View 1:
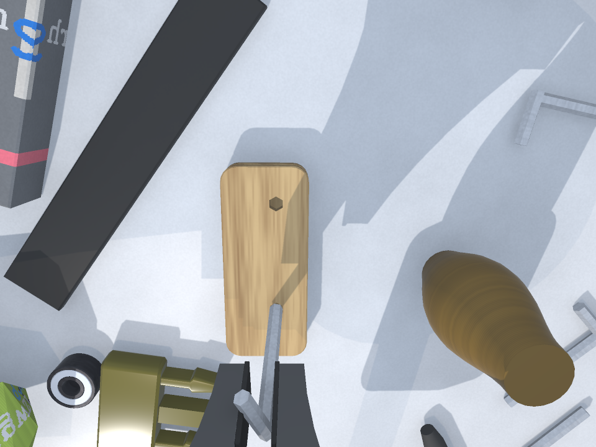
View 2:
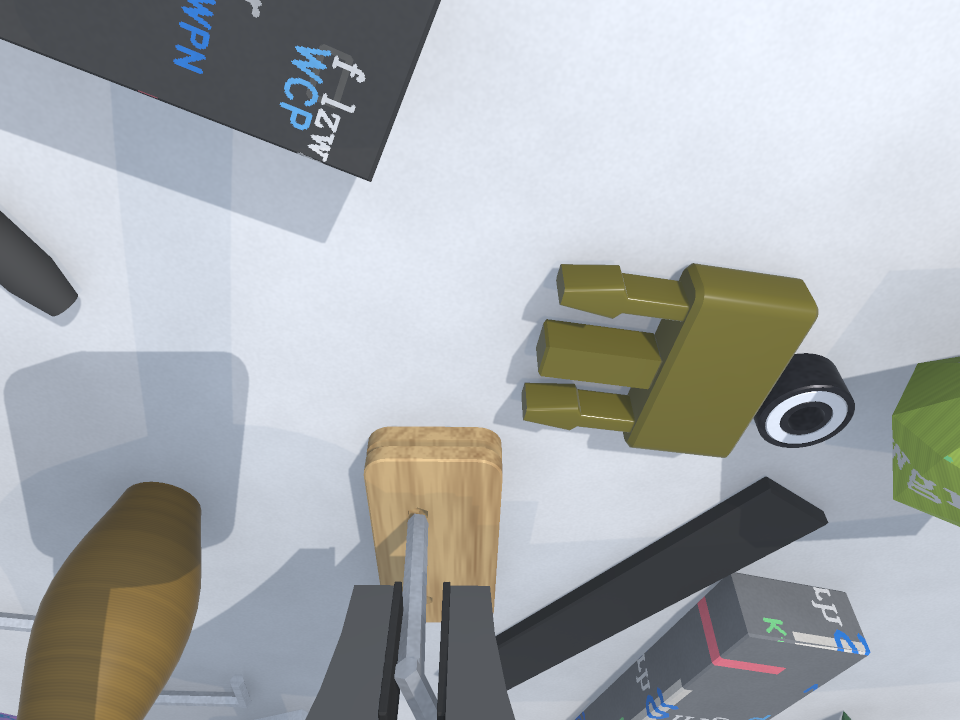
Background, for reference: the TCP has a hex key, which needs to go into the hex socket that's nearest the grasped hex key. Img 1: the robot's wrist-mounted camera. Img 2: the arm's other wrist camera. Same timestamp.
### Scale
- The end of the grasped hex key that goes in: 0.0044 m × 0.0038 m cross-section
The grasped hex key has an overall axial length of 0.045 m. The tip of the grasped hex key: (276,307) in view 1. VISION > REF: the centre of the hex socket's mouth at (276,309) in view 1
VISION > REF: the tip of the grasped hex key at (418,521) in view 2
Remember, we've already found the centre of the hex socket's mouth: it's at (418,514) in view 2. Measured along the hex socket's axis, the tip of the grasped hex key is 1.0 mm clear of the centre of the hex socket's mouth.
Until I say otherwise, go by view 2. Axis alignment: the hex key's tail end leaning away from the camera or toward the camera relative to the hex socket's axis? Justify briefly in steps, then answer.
If it were straight, the hex key would be seen about 56° from end-on
It's seen about 35° from end-on
Its tail end leans 56 - 35 = 21° toward the camera, so its tip points away from the camera
So: Toward
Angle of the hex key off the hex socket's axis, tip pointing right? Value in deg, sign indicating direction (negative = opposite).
-1
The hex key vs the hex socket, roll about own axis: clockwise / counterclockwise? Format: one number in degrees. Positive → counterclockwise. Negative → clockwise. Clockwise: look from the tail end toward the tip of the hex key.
19
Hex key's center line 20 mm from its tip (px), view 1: (271,356)
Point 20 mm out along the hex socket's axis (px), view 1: (274,339)
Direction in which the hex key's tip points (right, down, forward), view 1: [0.03, -0.59, 0.81]
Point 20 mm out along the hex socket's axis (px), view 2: (411,600)
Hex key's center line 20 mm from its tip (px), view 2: (415,582)
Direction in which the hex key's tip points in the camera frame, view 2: [-0.05, -0.37, 0.93]
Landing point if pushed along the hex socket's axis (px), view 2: (418,517)
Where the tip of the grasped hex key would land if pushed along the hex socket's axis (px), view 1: (276,306)
